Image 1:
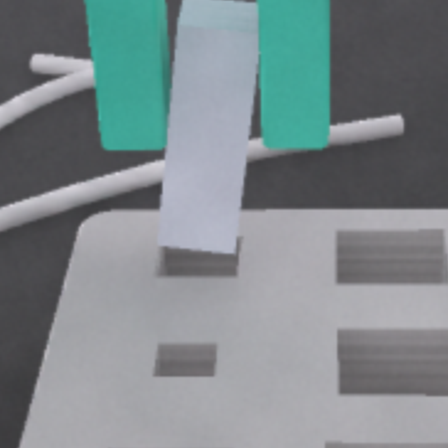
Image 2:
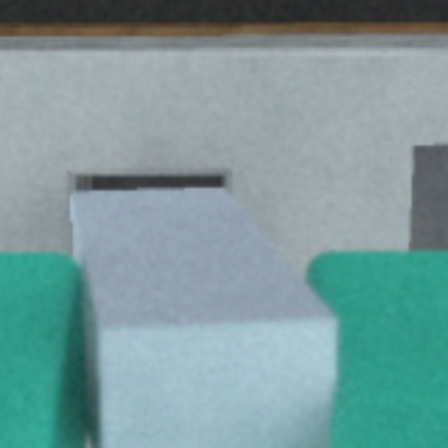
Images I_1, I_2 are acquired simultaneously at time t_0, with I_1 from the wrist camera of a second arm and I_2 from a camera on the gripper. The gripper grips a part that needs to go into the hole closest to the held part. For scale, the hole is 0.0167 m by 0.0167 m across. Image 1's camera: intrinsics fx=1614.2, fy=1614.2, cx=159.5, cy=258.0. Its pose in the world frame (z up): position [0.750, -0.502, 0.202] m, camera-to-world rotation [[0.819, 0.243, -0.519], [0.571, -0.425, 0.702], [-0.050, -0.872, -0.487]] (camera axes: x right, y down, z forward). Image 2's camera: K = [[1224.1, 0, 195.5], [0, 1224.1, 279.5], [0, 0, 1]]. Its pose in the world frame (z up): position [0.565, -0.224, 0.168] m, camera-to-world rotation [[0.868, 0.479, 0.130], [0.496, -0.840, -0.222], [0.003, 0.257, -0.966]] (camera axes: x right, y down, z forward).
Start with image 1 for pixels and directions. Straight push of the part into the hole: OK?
Not yet. Tilt the part's back end 7.6° left, pivoting on its leading end. Then push it straight in.
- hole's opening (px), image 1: (199, 256)
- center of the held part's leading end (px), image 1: (198, 231)
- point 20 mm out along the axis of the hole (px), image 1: (195, 172)
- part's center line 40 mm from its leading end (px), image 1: (217, 56)
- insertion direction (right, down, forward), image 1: [0.05, 0.87, 0.49]
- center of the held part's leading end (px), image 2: (149, 263)
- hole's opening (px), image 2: (151, 249)
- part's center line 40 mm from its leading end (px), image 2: (201, 391)
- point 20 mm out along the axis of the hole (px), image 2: (144, 298)
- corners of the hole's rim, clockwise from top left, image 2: (74, 176), (225, 175), (225, 320), (78, 321)
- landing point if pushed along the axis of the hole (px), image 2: (151, 250)
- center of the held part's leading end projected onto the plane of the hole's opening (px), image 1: (199, 256)
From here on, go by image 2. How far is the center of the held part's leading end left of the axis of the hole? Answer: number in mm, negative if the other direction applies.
0.0
